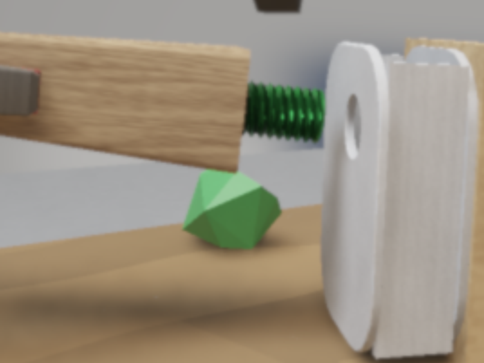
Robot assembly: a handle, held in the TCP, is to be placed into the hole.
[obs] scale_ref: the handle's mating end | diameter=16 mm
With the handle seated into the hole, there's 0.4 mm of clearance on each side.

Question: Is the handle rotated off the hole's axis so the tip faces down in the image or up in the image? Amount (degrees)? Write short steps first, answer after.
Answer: Tip at (319, 116)
50 mm back along its center line: (133, 96)
If it were straight, that would be at (133, 113)
The difference has a component of 16.9 px up in the image
At about 3.8 px/mm, that's 16.9 / 3.8 = 4.4 mm
Its tail end leans asin(4.4 / 50) = 5° that way, so its tip points down in the image
Final answer: 5° down
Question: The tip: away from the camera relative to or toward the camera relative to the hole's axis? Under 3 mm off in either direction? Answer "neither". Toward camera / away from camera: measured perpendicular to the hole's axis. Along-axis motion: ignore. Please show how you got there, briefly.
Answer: Tip at (319, 116), hole at (352, 126)
Gap along the axis ≈ 6.3 mm
Pushed straight in, it lands at (341, 116)
Its miss has a component of 11.6 px away from the camera
Scale that way ≈ 0.85 px/mm
Offset = 11.6 / 0.85 = 13.6 mm
Final answer: away
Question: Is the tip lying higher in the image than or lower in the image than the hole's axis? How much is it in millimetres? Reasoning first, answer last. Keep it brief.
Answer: Tip at (319, 116), hole at (352, 126)
Gap along the axis ≈ 6.3 mm
Pushed straight in, it lands at (341, 116)
Its miss has a component of 9.3 px up in the image
Scale that way ≈ 3.6 px/mm
Offset = 9.3 / 3.6 = 2.6 mm
Final answer: 2.6 mm higher
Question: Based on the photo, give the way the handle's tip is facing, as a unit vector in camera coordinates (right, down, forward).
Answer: [0.93, 0.08, 0.35]
